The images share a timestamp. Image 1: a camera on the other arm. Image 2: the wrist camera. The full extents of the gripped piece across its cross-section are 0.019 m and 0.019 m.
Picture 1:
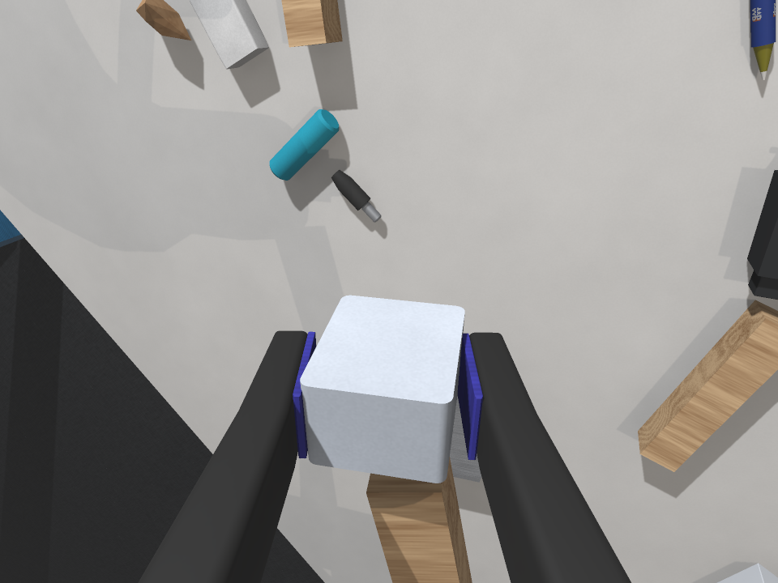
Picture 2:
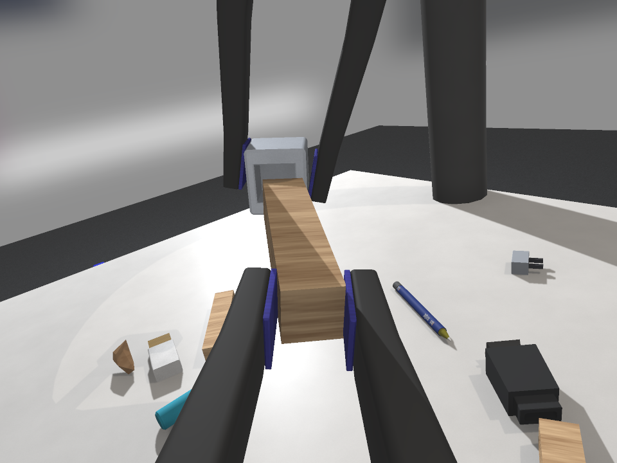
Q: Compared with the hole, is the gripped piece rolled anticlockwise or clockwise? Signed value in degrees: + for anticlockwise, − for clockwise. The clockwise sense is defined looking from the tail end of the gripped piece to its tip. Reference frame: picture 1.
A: -3
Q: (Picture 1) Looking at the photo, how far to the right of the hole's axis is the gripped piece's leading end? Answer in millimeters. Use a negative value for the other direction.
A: 5.2
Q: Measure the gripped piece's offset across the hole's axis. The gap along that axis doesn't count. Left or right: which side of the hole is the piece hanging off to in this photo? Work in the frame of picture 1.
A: right
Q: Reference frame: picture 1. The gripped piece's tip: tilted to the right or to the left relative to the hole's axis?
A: left
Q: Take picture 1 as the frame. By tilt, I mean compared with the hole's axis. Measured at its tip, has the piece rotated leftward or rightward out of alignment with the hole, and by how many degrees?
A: Leftward, 10°
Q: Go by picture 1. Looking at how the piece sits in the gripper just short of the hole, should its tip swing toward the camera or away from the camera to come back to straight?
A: Its tip should swing 2° toward the camera.
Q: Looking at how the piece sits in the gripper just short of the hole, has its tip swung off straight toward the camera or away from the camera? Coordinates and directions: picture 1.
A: Its tip has swung 2° away from the camera.
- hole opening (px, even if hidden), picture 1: [387, 420]
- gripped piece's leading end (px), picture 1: [407, 463]
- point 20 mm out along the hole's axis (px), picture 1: [387, 475]
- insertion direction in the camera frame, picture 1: [0.00, -0.86, -0.51]
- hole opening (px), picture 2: [275, 184]
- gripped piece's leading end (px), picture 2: [282, 197]
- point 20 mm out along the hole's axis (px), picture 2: [271, 199]
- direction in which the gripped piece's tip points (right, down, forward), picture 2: [-0.15, -0.44, 0.89]
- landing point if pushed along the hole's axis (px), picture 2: [285, 186]
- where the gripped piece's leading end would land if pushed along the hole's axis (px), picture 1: [408, 419]
